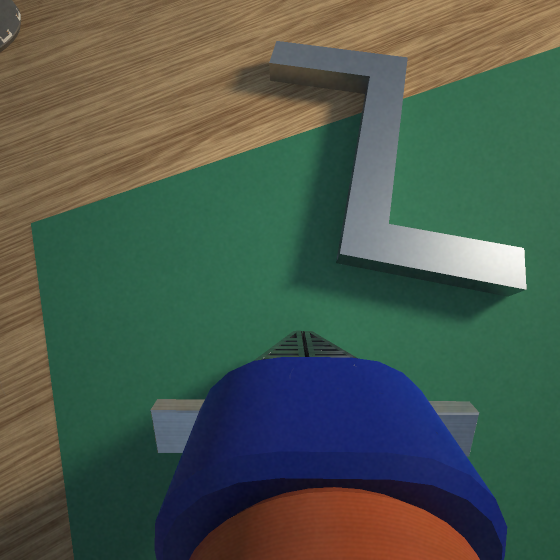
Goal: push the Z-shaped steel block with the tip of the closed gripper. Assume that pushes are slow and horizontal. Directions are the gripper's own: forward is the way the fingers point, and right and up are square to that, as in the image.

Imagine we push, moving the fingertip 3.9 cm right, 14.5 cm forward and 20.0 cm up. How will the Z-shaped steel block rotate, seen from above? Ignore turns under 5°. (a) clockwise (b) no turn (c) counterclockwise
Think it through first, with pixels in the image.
The push goes from (302, 344) to (345, 24).
In the image, it goes mostly up.
The center of mass is at (375, 150).
The push's line passes left of the center of mass.
Pushing up, left of the center of mass, turns it clockwise.
Answer: a

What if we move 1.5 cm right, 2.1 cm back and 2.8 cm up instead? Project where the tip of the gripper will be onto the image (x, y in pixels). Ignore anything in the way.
(343, 309)
